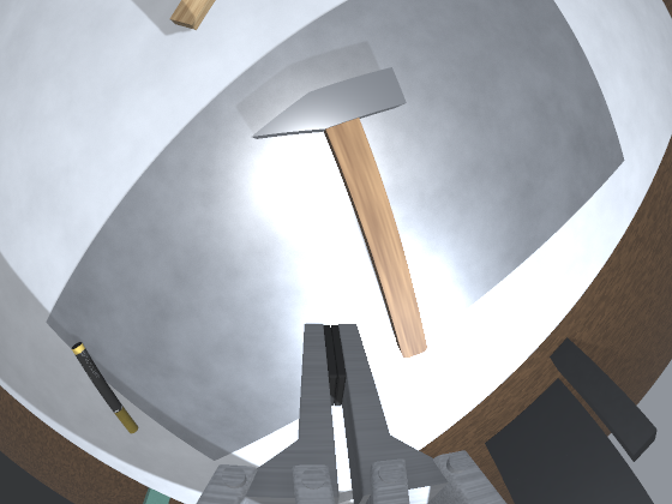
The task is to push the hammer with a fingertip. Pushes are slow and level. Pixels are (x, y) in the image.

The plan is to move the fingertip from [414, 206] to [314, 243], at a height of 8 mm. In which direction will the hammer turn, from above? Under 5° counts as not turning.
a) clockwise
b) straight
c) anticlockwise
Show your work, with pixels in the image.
In the image, it goes mostly left.
The center of mass is at [345, 122].
The push's line passes below the center of mass.
Pushing left, below the center of mass, turns it clockwise.
Answer: a
